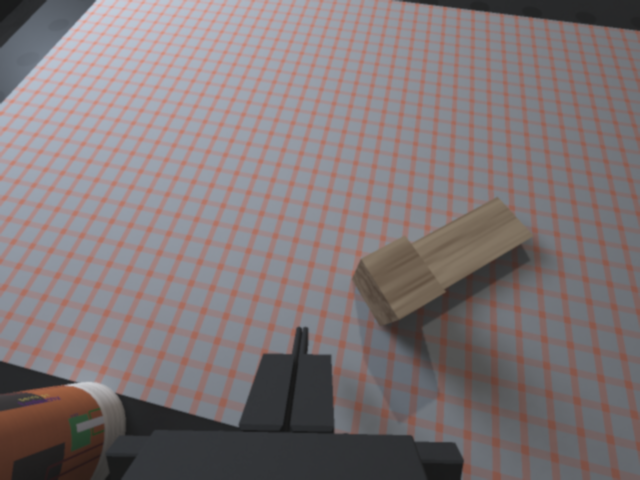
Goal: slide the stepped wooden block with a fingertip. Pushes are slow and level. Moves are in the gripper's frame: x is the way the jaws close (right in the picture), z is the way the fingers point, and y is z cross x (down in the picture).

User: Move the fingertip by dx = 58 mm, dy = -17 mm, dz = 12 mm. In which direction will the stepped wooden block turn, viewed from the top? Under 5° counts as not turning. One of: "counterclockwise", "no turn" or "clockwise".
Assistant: counterclockwise

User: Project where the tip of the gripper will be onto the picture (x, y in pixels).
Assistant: (407, 298)

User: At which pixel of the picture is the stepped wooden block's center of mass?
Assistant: (426, 265)

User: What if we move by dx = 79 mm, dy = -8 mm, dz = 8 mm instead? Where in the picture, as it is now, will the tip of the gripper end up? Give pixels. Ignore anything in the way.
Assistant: (446, 316)

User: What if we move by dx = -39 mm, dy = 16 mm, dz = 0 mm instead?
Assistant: (230, 360)

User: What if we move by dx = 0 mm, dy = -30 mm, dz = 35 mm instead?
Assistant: (306, 261)
